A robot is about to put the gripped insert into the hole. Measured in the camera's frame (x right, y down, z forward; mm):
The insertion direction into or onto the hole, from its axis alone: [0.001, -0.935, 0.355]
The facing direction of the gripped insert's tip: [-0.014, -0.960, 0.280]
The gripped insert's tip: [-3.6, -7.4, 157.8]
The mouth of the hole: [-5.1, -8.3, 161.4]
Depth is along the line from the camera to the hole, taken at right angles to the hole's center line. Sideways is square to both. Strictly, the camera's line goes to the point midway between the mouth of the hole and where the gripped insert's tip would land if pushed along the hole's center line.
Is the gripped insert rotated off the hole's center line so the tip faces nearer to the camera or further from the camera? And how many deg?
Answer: 4° nearer
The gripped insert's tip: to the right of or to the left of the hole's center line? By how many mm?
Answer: 1.4 mm right
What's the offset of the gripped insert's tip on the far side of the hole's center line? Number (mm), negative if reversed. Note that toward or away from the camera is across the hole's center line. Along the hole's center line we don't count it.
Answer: -3.1
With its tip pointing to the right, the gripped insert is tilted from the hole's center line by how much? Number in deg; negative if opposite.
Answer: -1
